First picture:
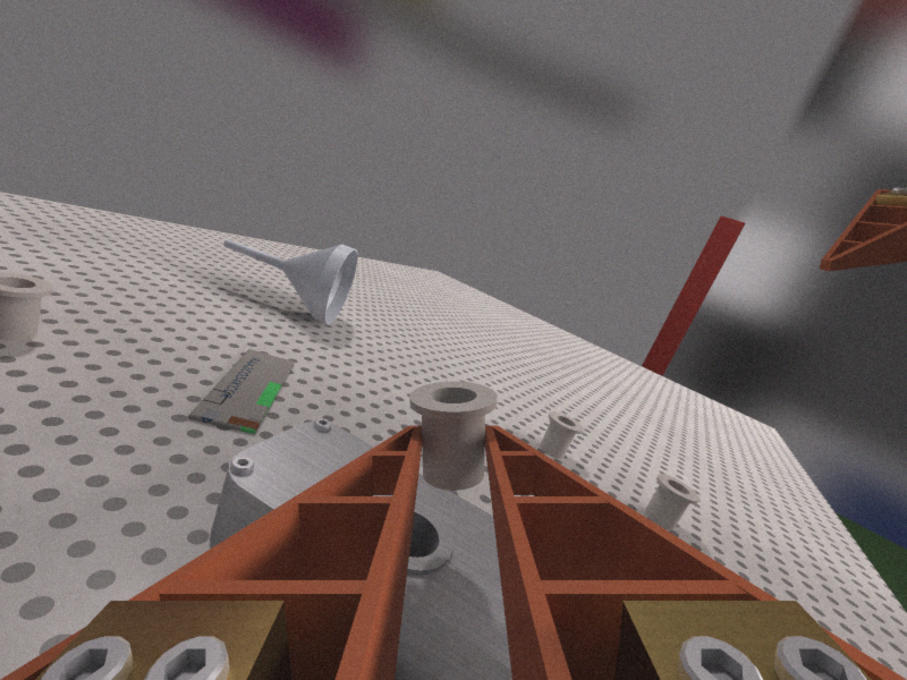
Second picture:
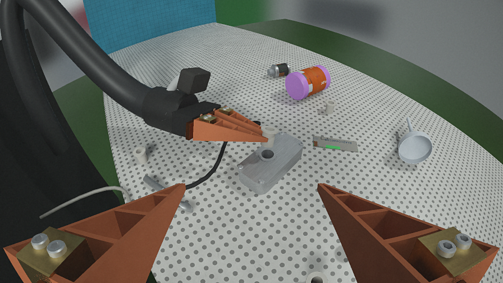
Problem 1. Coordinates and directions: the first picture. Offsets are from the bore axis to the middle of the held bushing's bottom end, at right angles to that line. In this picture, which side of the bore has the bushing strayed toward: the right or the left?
It has strayed toward the right.

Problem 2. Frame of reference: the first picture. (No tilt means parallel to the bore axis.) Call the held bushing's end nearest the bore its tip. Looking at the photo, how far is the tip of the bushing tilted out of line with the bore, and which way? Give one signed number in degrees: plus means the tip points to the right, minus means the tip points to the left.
21°

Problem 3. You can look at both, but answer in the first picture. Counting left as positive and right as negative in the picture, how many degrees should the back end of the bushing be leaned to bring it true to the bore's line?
-21°

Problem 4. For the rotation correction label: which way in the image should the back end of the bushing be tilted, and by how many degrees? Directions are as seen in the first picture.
Right, 21°
